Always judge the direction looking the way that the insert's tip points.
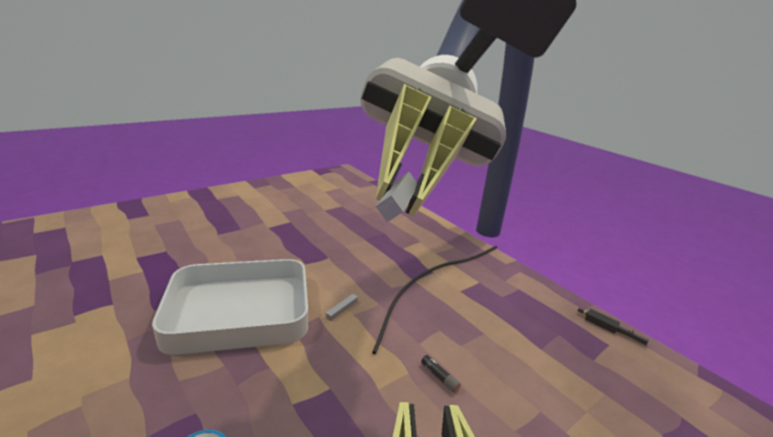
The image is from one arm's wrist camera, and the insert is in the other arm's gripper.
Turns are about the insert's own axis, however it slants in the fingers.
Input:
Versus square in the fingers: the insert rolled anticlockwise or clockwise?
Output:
anticlockwise
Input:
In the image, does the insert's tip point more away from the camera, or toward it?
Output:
toward
